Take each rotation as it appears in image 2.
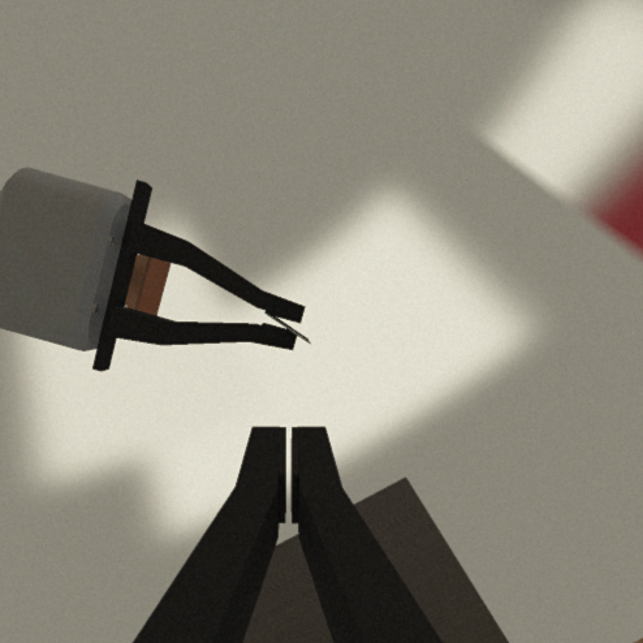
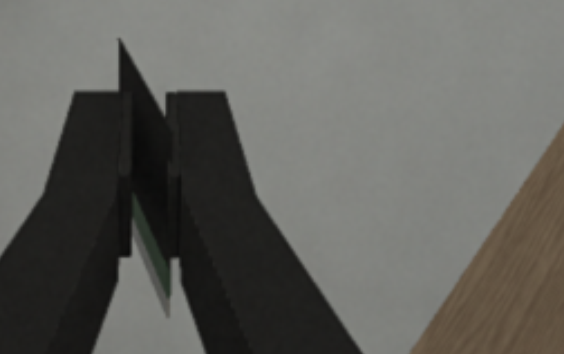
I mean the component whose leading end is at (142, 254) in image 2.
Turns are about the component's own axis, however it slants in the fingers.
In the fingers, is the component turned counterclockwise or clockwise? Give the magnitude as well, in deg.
counterclockwise, 19°

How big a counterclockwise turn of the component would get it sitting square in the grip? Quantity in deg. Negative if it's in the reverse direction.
-19

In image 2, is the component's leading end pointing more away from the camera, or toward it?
away
